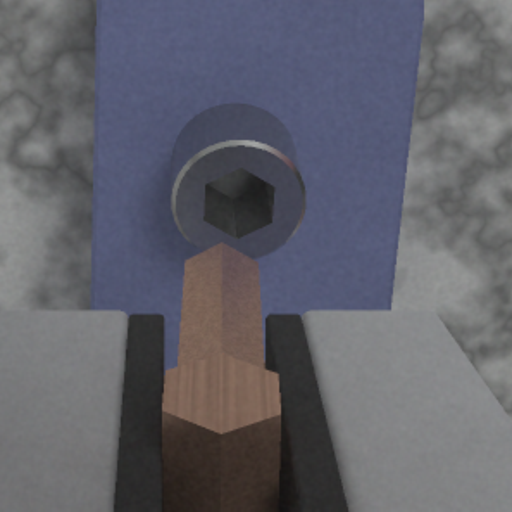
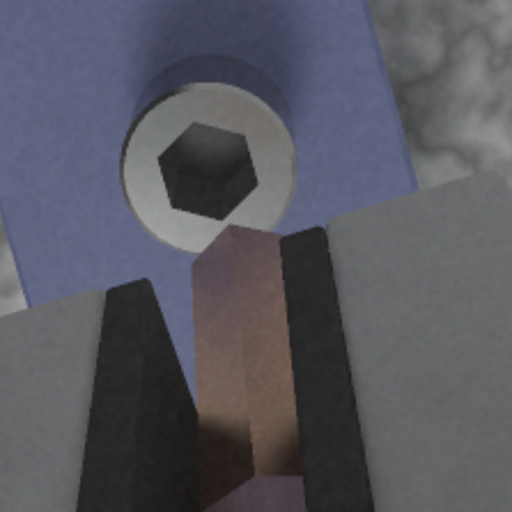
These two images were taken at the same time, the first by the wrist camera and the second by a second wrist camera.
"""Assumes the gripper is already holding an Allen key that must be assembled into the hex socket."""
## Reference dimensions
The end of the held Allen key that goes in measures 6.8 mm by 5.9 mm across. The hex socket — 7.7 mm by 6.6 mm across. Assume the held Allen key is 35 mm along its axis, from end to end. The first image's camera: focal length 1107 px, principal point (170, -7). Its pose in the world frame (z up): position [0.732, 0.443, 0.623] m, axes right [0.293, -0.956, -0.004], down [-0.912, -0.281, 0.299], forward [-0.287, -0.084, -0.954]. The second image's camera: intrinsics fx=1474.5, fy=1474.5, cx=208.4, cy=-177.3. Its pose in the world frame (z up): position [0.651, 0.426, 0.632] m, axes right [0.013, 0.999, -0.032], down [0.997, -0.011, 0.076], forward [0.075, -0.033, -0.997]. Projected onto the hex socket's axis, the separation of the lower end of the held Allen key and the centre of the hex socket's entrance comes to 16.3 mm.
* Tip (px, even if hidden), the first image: (221, 278)
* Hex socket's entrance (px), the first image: (239, 203)
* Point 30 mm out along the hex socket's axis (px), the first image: (262, 409)
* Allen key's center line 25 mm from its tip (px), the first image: (219, 487)
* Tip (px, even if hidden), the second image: (245, 271)
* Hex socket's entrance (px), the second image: (207, 171)
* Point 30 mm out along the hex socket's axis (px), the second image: (189, 349)
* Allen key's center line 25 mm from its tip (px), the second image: (273, 501)
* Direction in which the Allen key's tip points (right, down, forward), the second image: [-0.03, -0.11, 0.99]
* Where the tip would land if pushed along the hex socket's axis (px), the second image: (247, 187)
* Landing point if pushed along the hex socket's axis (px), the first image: (214, 185)
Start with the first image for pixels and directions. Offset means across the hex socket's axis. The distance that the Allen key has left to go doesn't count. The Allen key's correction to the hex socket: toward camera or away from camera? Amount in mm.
Away from camera, 2.2 mm.
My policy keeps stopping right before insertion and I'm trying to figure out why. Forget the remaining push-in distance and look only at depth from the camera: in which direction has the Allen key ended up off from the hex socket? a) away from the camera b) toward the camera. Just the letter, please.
b
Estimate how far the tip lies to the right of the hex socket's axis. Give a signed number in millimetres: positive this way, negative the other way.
-2.2
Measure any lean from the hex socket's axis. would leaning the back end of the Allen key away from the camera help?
yes
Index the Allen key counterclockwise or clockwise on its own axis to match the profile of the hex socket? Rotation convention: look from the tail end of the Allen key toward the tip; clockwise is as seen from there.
Clockwise
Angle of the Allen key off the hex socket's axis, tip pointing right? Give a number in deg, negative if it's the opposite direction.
2
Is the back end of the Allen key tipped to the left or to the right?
left
